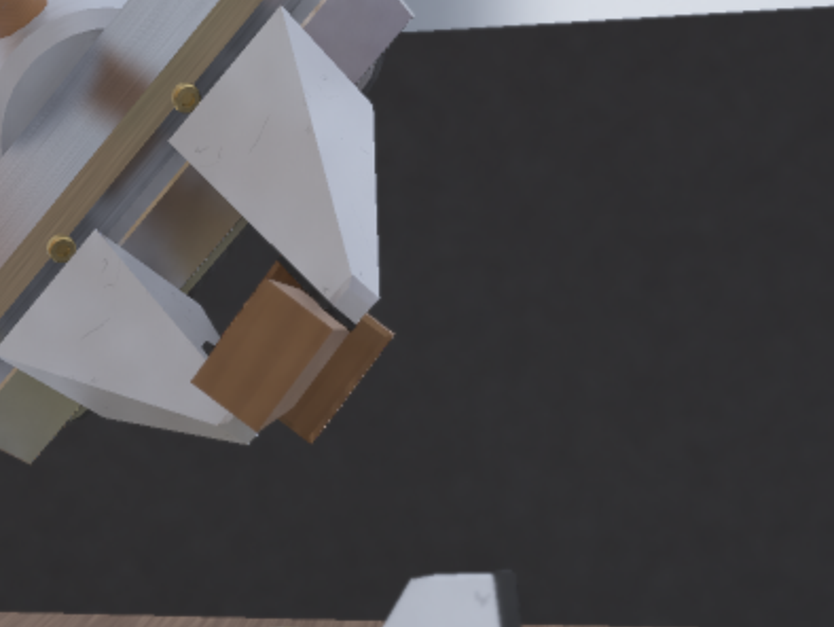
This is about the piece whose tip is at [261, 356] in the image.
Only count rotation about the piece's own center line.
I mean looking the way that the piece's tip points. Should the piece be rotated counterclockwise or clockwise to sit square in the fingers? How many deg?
counterclockwise, 5°

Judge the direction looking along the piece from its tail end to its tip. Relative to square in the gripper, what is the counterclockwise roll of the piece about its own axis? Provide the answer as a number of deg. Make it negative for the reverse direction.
-5

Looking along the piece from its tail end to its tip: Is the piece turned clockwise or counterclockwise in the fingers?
clockwise
